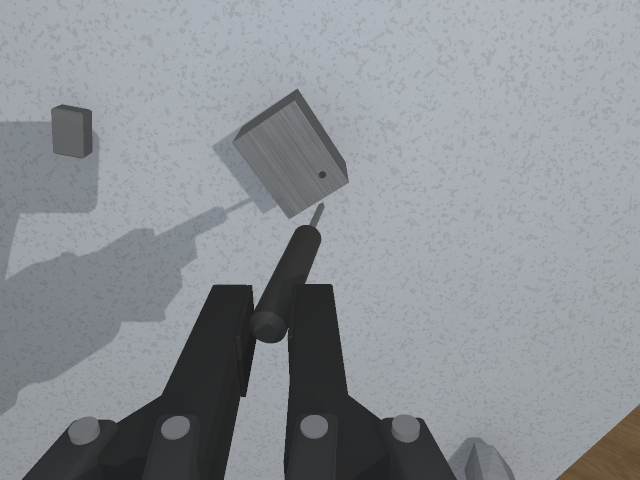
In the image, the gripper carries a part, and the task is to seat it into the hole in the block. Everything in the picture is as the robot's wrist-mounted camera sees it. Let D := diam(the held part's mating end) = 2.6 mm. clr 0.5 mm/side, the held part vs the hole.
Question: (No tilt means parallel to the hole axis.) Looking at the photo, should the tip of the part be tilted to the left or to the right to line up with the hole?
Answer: To the left.
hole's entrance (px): (322, 174)
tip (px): (322, 202)
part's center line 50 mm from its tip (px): (296, 263)
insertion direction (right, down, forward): [-0.01, -0.44, 0.90]
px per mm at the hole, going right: 2.2
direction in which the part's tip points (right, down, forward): [0.17, -0.45, 0.88]
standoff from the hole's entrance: 35.8 mm
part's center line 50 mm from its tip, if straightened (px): (323, 262)
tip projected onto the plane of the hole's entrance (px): (322, 174)
